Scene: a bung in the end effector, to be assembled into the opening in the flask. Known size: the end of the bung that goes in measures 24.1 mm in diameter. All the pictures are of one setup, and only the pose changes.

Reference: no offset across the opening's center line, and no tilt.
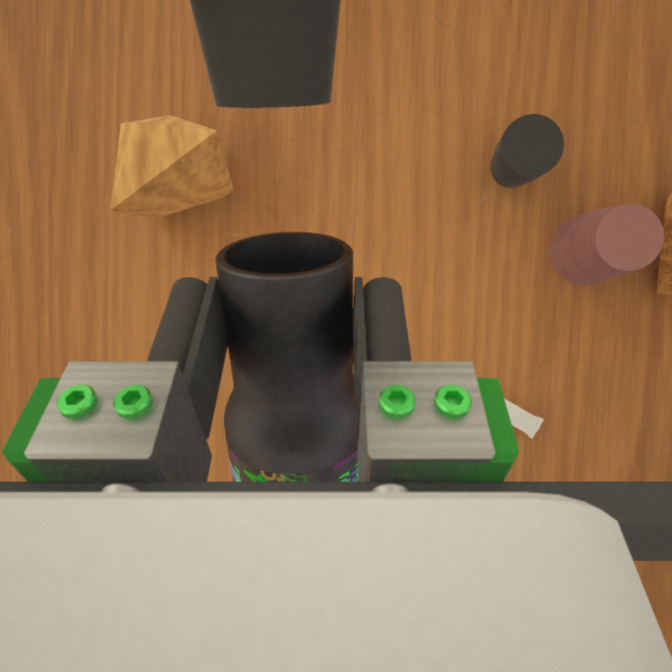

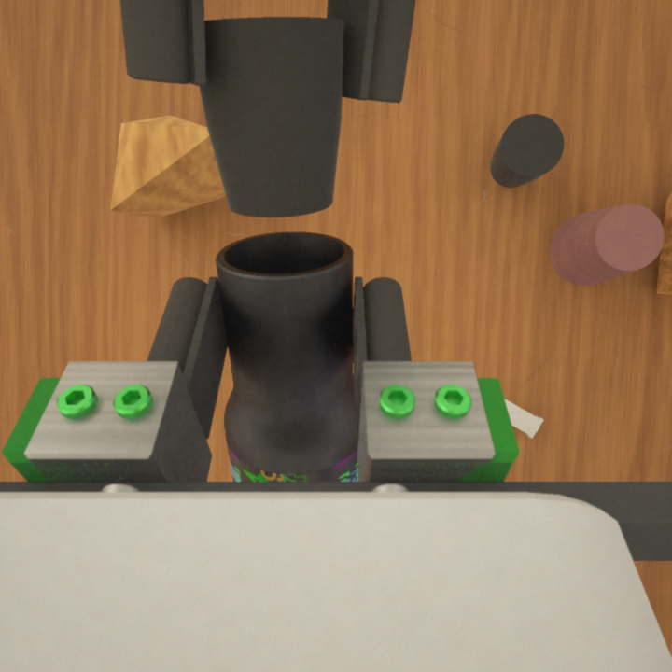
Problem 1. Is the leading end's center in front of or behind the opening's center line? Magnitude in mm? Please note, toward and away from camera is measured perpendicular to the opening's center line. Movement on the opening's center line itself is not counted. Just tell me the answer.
0 mm

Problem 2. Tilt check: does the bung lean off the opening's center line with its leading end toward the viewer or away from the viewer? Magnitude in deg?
0°

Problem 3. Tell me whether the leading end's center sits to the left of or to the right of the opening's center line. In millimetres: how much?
0 mm

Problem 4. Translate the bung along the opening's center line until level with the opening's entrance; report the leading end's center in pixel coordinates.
[284, 251]

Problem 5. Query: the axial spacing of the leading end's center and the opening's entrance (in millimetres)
10

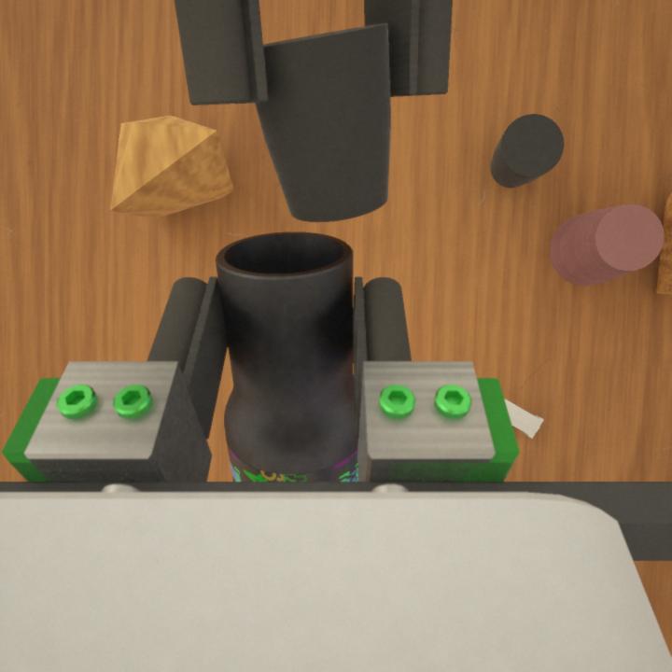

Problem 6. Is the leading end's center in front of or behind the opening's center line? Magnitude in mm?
4 mm behind

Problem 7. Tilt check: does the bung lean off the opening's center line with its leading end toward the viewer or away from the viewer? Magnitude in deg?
3° away

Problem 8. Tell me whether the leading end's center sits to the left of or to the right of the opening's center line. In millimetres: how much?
11 mm right

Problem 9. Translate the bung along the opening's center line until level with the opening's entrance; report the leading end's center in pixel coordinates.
[339, 243]

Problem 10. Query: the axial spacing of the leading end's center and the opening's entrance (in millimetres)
8

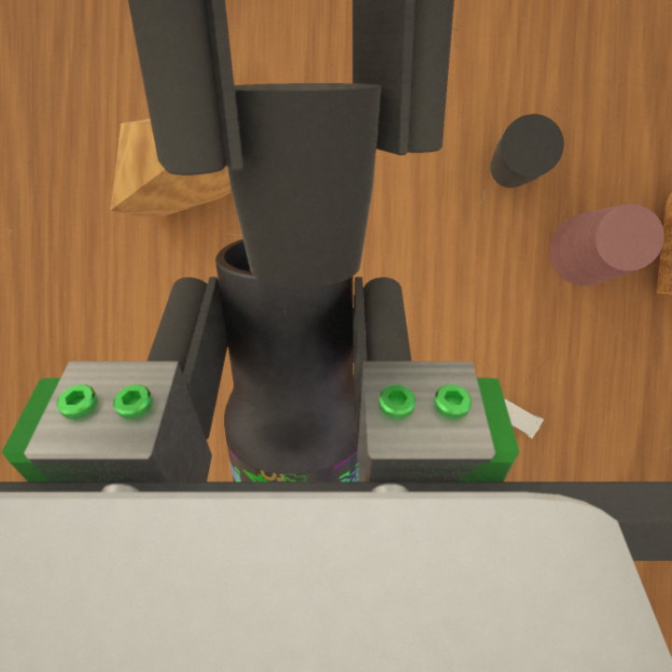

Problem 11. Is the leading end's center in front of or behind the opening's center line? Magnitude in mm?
11 mm in front

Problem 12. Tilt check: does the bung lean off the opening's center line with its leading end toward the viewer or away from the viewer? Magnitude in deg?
0°

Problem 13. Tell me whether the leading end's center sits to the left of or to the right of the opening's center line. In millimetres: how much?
4 mm right

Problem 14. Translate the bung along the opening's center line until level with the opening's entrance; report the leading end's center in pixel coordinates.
[306, 269]

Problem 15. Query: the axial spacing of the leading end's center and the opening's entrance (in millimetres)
1

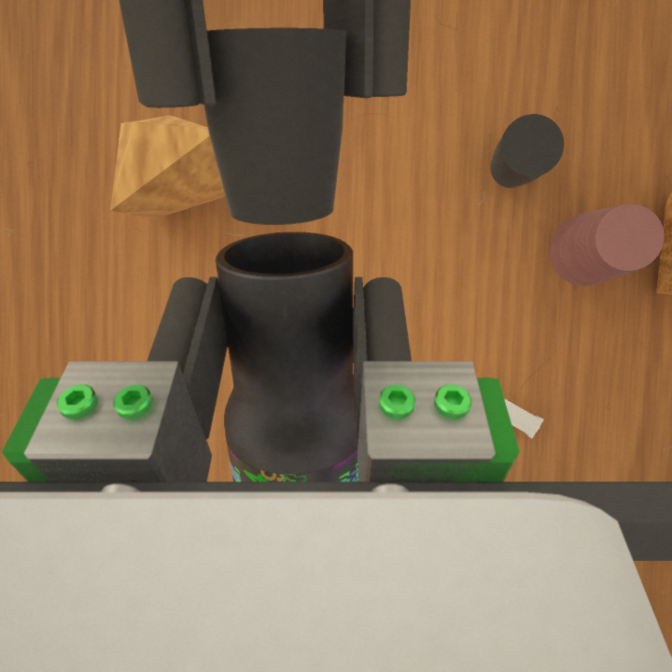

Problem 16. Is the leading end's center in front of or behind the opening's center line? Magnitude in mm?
0 mm

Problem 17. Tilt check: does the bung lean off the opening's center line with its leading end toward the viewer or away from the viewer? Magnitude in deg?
0°

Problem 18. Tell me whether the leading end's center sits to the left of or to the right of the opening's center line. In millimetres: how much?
0 mm

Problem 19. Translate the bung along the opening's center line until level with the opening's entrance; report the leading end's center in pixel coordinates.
[285, 251]

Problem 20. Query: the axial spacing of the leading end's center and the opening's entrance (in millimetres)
9

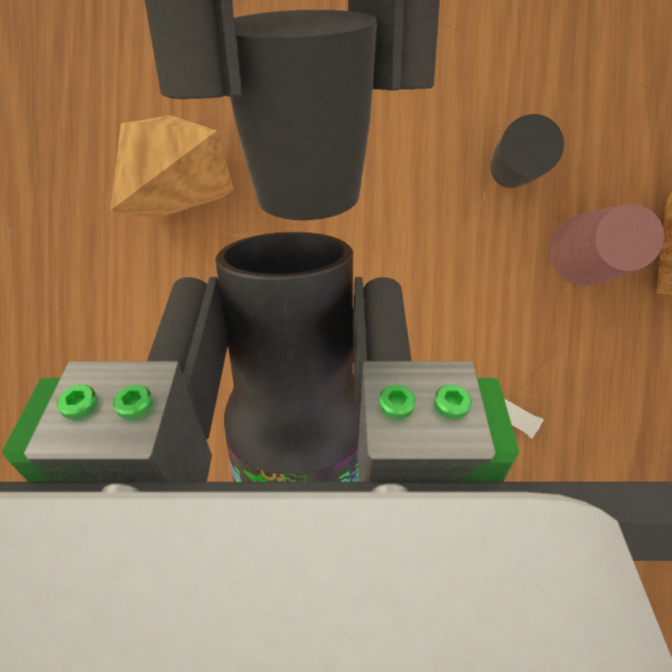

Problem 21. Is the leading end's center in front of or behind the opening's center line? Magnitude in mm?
2 mm behind

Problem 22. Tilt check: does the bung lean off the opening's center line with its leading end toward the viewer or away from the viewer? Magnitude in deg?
12° away

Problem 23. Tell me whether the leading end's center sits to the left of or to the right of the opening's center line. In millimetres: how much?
5 mm right

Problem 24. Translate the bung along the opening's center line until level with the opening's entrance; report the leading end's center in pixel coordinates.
[311, 246]

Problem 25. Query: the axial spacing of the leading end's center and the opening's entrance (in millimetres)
10

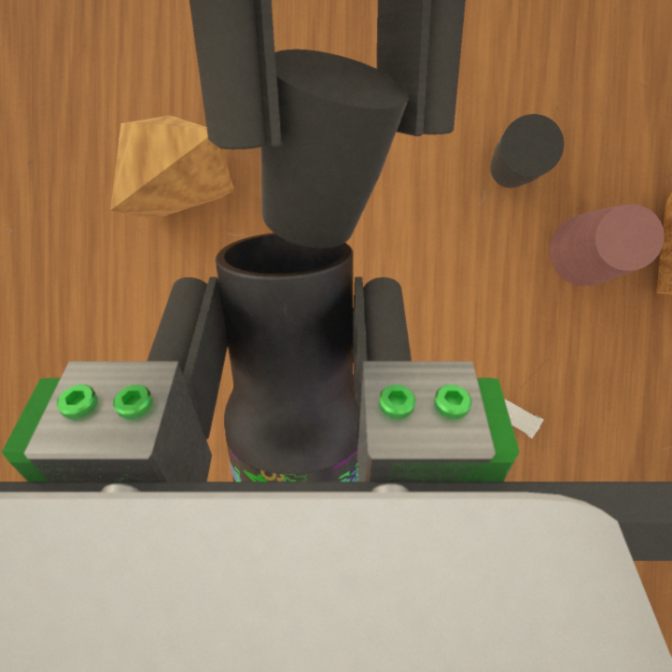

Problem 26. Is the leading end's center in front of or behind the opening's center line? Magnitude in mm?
9 mm behind

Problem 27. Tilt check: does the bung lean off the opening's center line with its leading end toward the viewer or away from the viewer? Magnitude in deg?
17° away

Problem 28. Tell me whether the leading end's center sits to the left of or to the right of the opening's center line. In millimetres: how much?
5 mm right

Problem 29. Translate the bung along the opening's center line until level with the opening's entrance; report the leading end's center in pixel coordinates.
[309, 236]

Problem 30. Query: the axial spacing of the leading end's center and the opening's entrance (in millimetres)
4

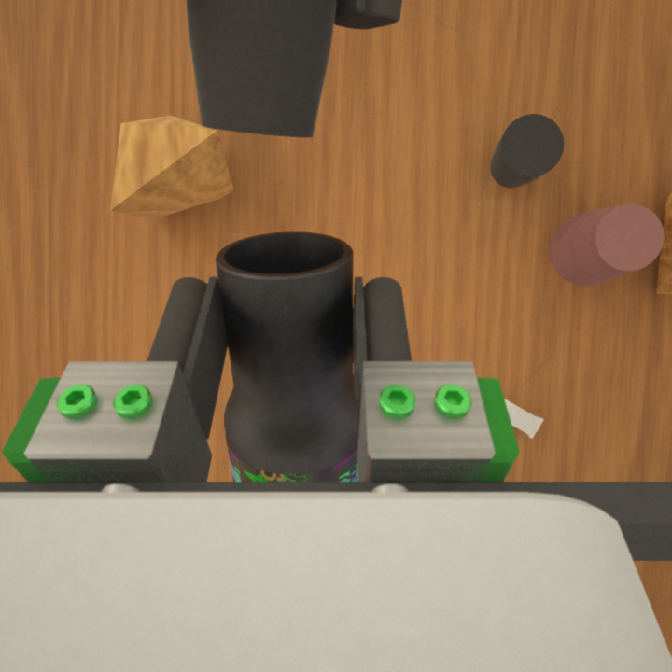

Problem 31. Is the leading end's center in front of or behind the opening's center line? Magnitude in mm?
2 mm behind

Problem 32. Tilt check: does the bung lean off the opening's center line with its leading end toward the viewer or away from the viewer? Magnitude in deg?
4° toward

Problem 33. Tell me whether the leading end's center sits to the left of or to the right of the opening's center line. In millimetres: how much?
3 mm left

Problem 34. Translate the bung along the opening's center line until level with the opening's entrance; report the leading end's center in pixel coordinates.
[268, 250]

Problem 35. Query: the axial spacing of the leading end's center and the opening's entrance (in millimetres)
23
